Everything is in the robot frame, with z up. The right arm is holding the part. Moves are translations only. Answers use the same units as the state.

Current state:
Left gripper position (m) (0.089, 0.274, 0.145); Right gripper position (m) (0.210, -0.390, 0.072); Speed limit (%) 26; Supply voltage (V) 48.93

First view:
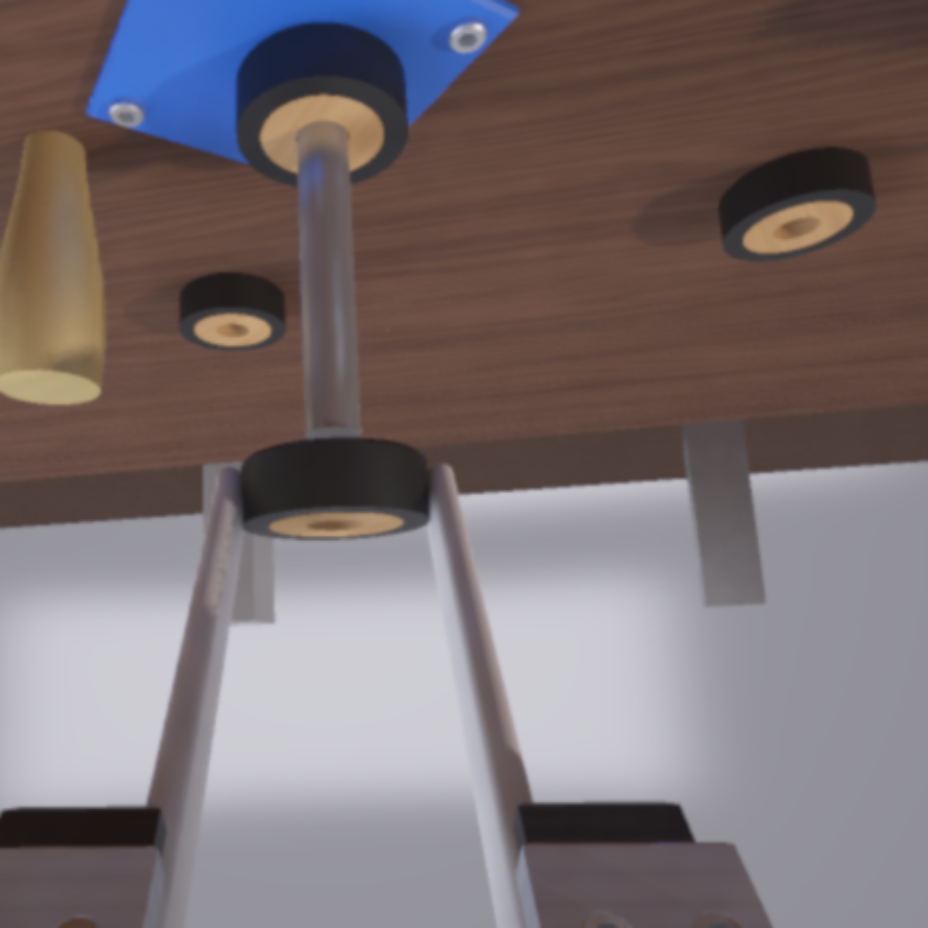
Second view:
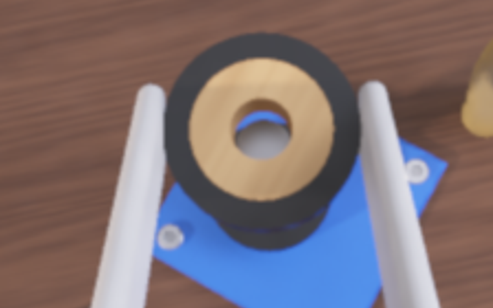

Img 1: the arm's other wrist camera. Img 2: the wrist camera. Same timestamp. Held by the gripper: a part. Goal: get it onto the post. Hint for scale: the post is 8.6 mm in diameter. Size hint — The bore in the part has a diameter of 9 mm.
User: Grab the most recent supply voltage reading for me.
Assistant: 48.93 V
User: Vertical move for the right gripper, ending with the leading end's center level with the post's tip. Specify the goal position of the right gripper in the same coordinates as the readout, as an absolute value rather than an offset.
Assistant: (0.210, -0.390, 0.068)
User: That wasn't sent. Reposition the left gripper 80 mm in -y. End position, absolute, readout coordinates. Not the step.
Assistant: (0.089, 0.194, 0.145)
